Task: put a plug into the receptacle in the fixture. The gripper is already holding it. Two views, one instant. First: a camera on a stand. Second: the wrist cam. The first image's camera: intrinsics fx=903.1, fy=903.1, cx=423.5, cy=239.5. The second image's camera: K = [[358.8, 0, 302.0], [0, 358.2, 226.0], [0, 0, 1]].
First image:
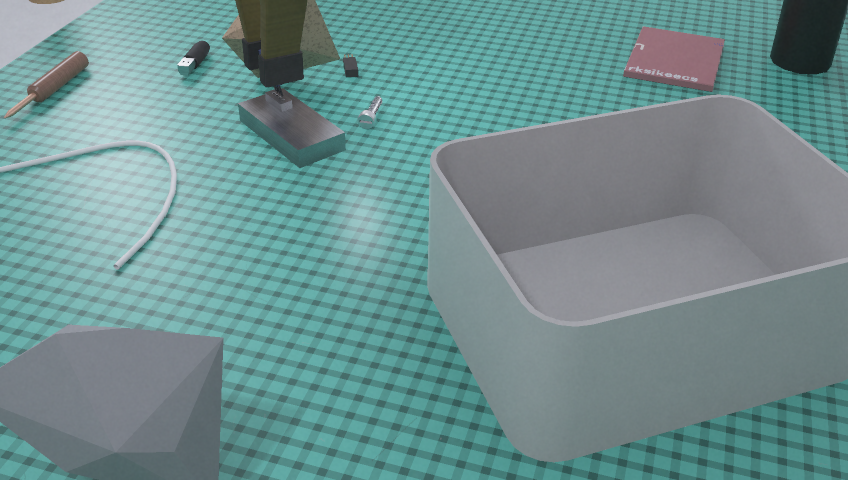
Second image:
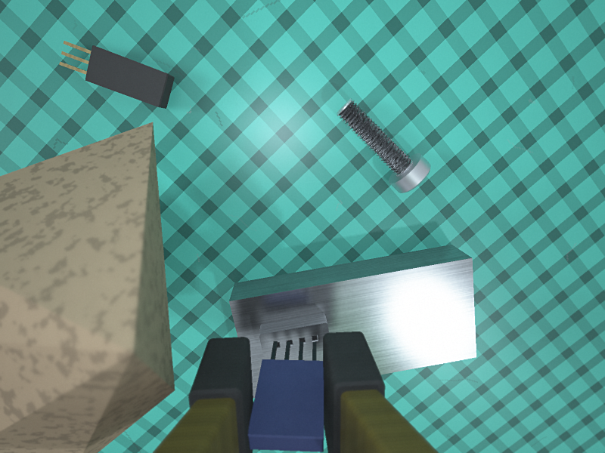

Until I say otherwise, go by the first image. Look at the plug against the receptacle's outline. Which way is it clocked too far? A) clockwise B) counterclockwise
A

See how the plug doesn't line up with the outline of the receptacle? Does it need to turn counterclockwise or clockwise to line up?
counterclockwise

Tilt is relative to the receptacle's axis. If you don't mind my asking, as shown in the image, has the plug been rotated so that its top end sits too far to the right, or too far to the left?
Its top end sits 12° too far to the left.

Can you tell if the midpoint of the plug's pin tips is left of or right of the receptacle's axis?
right

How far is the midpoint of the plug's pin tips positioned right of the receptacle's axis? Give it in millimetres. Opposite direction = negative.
0.7

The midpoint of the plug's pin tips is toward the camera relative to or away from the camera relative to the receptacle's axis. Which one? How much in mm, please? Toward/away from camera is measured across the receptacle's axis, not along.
away, 0.5 mm
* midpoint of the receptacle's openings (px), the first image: (278, 96)
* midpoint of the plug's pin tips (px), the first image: (279, 93)
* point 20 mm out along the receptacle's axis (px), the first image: (275, 66)
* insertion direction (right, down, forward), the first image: [-0.01, 0.79, 0.61]
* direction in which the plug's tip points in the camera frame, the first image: [0.20, 0.78, 0.59]
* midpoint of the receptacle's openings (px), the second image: (295, 341)
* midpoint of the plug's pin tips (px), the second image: (295, 343)
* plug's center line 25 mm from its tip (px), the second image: (287, 430)
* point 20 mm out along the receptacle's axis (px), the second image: (299, 393)
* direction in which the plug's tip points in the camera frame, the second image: [0.05, -0.42, 0.90]
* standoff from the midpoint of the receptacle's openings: 1.9 mm
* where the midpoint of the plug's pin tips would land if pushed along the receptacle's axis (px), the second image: (294, 339)
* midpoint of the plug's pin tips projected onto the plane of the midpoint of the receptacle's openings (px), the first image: (279, 95)

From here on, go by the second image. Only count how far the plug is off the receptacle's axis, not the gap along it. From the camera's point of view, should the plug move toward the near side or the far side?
Toward the far side.
